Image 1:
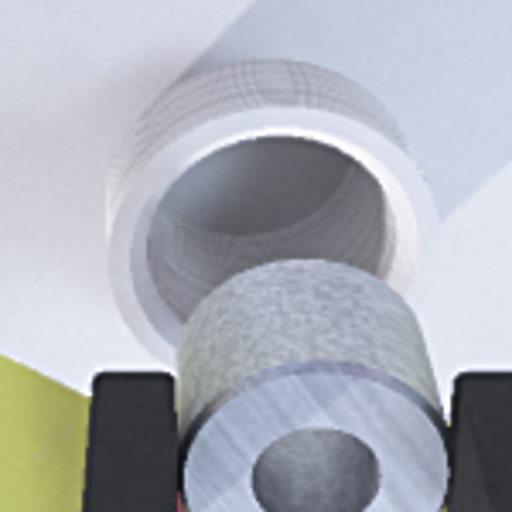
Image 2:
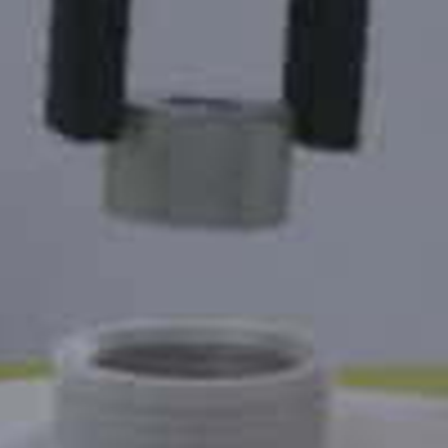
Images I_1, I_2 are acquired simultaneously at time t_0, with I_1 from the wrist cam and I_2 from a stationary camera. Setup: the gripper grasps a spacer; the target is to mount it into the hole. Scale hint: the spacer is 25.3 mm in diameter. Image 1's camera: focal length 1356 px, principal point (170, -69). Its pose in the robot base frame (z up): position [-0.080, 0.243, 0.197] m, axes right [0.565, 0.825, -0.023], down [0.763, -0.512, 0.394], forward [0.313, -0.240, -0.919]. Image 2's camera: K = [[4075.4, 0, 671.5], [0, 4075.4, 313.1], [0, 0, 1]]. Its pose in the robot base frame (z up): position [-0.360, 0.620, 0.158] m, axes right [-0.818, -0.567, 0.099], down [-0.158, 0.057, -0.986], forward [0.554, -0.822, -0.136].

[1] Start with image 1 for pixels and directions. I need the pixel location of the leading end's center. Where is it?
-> (300, 364)

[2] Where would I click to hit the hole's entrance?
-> (274, 256)

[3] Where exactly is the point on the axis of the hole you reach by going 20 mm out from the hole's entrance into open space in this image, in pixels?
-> (301, 370)

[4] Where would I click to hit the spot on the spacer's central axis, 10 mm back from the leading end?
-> (310, 435)

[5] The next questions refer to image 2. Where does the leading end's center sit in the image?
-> (195, 215)

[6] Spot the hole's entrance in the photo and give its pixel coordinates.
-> (193, 351)

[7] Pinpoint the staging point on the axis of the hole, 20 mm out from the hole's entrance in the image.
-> (196, 208)

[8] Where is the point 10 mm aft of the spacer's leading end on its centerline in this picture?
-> (200, 142)

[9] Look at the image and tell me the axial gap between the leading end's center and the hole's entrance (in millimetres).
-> 19.2

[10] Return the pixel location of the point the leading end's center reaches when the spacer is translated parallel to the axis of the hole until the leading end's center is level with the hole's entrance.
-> (193, 351)

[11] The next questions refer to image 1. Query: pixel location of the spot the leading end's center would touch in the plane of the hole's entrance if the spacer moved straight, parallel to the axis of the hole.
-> (275, 256)

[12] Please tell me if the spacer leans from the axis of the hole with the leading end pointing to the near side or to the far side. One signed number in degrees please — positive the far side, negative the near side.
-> -1

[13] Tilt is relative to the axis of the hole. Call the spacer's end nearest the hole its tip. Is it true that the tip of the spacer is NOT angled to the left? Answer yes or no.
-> yes
